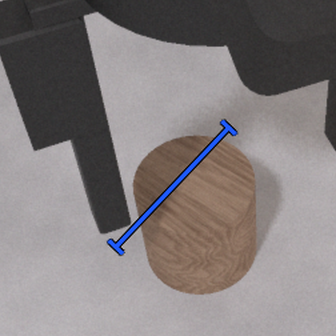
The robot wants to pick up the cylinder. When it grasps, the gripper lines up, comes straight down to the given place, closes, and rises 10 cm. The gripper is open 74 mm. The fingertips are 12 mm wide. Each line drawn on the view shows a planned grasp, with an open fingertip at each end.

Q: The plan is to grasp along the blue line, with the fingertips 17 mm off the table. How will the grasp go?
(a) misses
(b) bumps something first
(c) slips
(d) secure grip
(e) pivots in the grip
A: c
